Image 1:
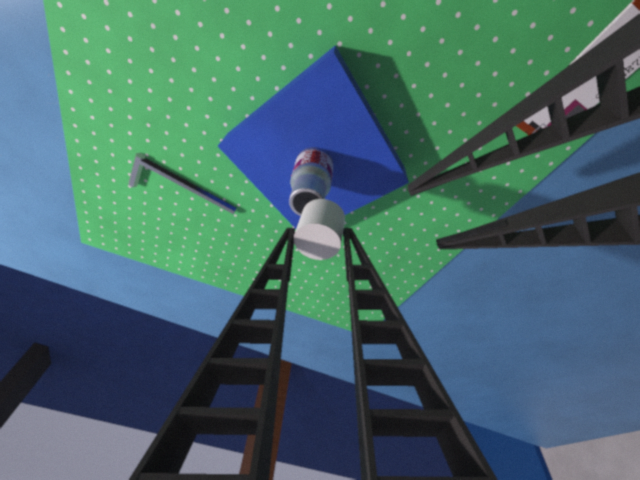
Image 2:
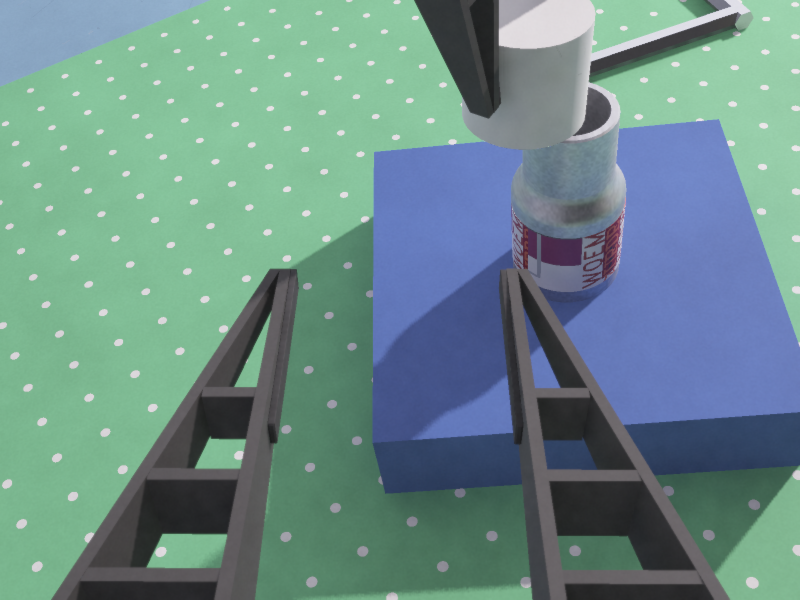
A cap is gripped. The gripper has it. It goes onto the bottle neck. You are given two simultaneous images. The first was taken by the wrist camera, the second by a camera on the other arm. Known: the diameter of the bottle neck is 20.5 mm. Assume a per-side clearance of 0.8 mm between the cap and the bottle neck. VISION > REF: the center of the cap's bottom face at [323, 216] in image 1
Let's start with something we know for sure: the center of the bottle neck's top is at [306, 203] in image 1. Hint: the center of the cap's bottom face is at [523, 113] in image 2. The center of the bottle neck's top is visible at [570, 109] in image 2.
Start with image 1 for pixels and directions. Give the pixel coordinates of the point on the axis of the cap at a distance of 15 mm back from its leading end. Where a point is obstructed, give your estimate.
[319, 233]
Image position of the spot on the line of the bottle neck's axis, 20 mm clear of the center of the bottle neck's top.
[302, 225]
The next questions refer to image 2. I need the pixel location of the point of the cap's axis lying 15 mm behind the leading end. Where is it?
[526, 48]
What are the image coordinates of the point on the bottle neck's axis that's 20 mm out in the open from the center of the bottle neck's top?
[573, 27]
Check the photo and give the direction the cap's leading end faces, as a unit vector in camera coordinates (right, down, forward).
[0.06, 0.69, 0.73]
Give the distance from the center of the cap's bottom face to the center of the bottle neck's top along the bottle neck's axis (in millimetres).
4
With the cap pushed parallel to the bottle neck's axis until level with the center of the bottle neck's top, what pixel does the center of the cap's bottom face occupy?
[523, 130]
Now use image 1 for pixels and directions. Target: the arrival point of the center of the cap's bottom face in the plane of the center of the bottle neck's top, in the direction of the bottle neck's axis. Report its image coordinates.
[324, 212]
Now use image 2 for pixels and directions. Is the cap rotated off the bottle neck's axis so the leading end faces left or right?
left
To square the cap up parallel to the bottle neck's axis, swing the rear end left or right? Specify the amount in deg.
3 deg left
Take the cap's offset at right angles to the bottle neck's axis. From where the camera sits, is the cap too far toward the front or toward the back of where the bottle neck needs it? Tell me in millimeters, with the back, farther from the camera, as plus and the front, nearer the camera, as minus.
-6 mm
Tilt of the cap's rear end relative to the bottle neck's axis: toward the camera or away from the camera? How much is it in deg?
4 deg away
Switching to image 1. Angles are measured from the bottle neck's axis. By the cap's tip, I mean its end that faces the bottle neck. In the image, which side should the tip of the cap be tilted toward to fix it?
Left
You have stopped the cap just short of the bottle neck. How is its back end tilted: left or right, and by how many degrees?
Left, 5°
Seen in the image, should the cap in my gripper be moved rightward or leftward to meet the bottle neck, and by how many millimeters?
Leftward, 11 mm
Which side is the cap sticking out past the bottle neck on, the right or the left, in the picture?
right
